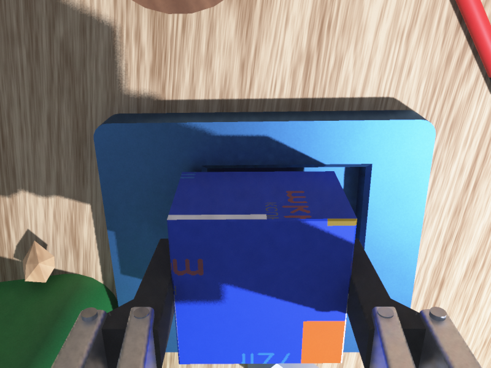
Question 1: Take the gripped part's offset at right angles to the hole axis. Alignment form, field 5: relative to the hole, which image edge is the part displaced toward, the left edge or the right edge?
Left edge
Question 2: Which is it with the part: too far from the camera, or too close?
Too close to the camera, 3.9 mm.
